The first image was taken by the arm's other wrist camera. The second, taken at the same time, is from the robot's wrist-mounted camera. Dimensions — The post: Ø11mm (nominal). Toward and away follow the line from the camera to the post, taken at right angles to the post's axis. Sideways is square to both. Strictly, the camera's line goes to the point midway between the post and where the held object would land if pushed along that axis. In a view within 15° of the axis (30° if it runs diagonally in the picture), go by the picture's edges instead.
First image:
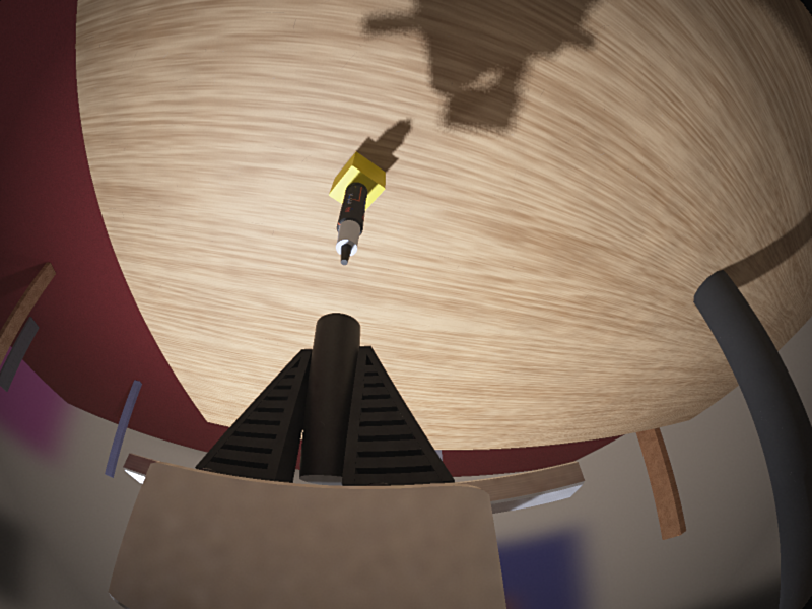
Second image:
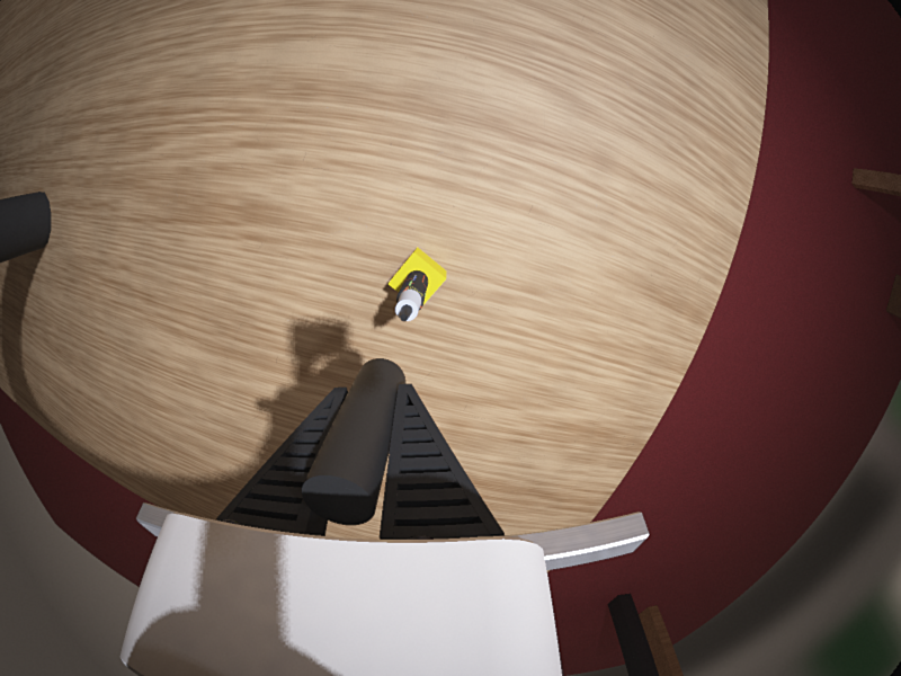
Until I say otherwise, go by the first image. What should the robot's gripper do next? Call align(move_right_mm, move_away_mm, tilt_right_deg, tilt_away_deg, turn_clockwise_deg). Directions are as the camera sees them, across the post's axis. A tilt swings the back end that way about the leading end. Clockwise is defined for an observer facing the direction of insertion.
align(-1.2, 6.8, -1, 0, 0)
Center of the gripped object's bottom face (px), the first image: [338, 326]
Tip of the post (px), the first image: [344, 262]
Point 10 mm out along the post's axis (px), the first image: [341, 277]
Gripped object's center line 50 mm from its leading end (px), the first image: [328, 479]
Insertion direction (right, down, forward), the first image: [-0.03, -0.74, 0.67]
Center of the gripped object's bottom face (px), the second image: [382, 379]
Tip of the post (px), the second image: [404, 318]
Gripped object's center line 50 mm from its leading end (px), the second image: [338, 500]
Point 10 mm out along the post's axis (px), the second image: [401, 326]
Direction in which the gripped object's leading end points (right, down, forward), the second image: [0.03, -0.38, 0.92]
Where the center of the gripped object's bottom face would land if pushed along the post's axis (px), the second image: [398, 332]
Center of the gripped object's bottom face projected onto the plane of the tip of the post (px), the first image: [348, 251]
